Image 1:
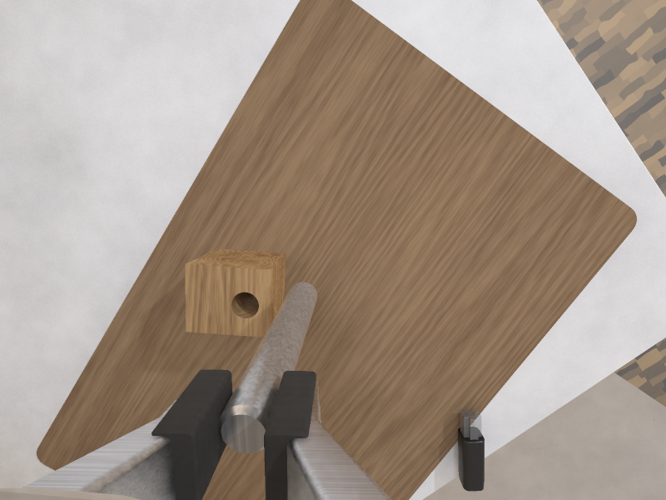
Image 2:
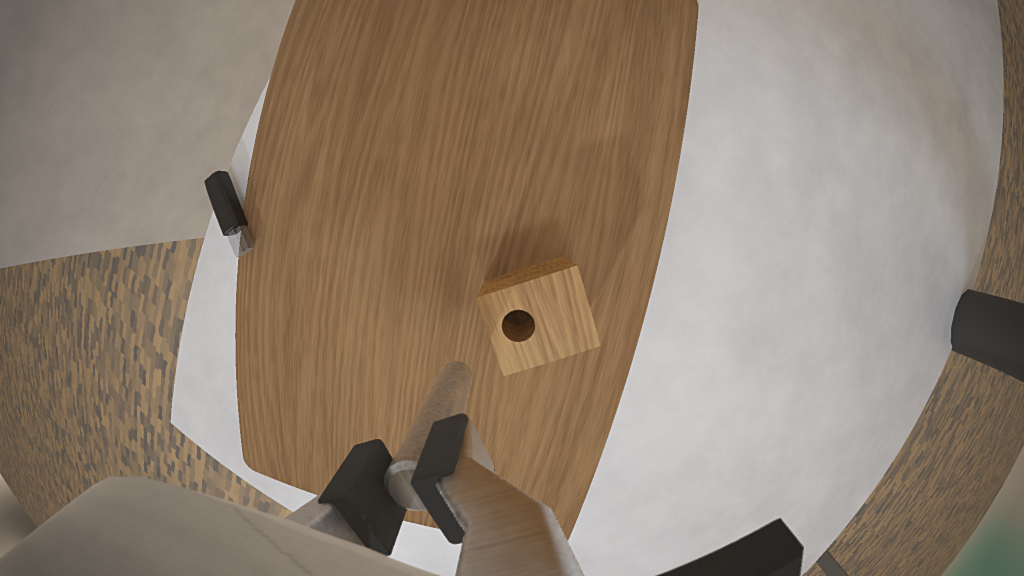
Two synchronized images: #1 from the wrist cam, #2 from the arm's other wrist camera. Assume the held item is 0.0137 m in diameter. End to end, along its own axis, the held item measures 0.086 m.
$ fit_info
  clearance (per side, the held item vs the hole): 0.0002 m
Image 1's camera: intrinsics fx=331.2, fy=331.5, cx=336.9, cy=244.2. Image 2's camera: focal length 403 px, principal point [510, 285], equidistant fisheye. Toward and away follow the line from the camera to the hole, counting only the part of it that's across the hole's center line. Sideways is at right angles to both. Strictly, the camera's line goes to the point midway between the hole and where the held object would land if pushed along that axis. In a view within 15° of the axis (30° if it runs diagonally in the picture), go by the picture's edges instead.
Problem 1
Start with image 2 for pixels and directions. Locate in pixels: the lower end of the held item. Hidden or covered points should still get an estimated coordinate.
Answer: [456, 375]

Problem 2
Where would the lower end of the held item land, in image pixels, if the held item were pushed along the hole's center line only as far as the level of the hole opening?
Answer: [458, 369]

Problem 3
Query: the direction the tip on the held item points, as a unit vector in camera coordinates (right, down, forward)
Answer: [-0.01, -0.08, 1.00]

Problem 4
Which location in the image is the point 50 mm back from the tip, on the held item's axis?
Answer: [437, 425]

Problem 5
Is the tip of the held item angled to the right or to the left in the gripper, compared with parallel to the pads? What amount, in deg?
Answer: left, 3.1°

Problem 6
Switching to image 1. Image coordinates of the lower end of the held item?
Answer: [303, 294]

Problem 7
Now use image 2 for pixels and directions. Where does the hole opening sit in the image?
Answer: [518, 326]

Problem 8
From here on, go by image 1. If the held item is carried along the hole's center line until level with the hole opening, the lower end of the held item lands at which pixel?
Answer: [305, 289]

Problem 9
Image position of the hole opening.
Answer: [245, 305]

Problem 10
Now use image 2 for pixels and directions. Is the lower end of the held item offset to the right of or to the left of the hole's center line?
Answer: left

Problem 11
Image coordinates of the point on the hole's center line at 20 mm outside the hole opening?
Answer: [518, 340]

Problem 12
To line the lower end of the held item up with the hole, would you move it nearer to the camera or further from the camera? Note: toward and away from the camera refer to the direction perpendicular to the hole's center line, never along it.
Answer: nearer

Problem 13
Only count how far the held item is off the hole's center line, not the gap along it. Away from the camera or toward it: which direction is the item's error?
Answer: Away from the camera.

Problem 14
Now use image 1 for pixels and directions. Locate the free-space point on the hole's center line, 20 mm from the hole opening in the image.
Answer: [232, 320]

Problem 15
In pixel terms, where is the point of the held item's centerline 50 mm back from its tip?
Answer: [279, 350]

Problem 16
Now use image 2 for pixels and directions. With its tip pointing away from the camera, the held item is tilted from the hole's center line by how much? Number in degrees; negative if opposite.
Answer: +5.2

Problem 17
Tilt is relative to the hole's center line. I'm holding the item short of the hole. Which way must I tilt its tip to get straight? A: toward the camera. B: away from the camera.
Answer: A

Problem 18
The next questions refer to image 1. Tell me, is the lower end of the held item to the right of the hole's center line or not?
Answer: yes

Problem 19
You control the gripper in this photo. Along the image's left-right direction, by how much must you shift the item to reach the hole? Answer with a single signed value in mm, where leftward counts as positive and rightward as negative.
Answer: +22.1 mm

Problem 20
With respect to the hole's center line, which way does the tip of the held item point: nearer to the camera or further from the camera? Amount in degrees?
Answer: nearer, 5.2°
